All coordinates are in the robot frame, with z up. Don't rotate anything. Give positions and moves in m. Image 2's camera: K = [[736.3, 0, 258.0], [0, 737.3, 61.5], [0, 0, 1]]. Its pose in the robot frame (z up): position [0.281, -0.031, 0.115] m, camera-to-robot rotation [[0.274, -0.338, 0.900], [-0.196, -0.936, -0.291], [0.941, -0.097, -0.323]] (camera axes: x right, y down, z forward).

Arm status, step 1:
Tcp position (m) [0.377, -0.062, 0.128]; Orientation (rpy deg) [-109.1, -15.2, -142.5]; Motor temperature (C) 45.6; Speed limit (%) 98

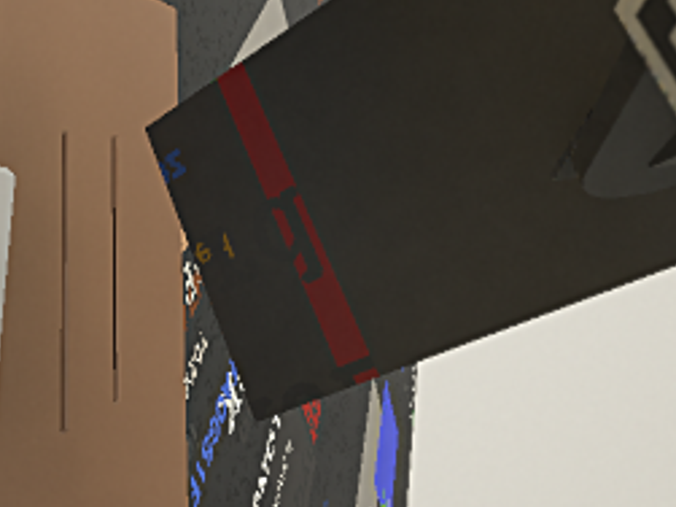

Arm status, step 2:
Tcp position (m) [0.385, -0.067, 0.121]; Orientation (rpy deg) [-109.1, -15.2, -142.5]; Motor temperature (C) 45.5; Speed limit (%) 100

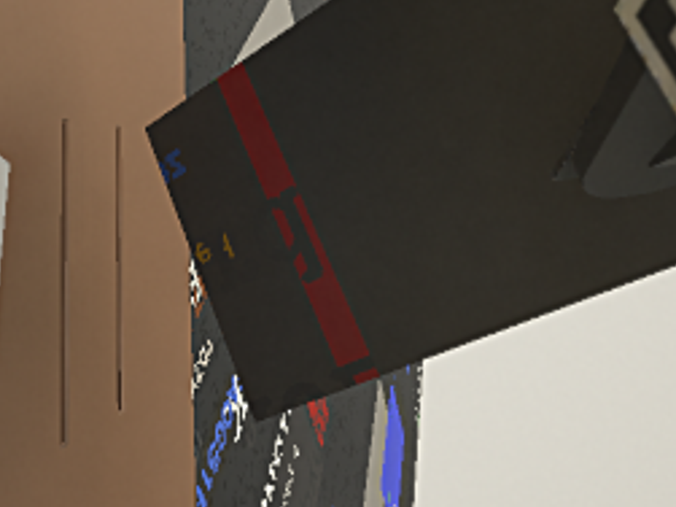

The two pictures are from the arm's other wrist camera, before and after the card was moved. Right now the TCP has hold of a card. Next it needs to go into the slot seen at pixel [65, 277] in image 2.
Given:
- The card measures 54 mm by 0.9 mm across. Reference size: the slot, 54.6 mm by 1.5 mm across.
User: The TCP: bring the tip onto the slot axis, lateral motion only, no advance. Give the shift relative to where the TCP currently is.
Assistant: [-0.007, 0.003, 0.000]
